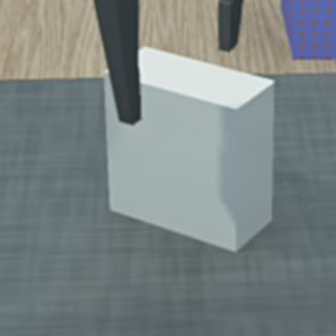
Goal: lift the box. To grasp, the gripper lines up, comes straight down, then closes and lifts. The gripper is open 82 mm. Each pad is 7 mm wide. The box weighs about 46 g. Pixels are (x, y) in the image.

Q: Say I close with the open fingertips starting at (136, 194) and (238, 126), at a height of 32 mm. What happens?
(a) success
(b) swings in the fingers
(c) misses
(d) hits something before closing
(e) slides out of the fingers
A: a
